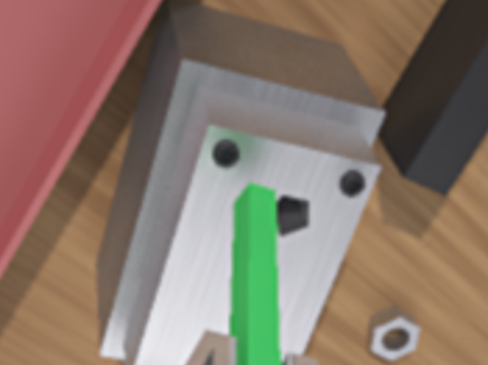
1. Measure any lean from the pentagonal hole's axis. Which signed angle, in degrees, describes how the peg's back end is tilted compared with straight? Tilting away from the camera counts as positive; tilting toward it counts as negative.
-3°

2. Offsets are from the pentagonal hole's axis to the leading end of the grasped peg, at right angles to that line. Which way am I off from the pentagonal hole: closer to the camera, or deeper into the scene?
Closer to the camera.

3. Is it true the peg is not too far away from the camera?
Yes

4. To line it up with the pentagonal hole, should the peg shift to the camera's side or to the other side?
the other side

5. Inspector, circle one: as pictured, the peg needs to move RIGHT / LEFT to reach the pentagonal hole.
Right

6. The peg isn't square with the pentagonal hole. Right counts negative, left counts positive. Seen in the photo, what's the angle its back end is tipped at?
8°

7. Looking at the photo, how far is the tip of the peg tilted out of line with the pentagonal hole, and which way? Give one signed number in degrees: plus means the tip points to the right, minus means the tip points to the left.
8°

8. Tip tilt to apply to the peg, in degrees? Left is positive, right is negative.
+8°
